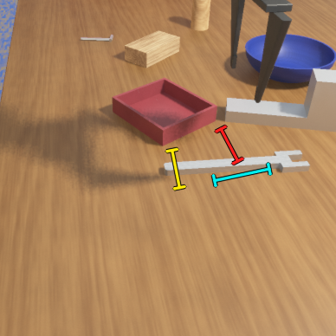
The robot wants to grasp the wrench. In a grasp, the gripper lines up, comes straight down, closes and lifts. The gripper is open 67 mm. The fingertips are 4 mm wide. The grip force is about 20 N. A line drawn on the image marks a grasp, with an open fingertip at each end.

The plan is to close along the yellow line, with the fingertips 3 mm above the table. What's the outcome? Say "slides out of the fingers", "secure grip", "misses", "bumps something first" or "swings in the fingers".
secure grip
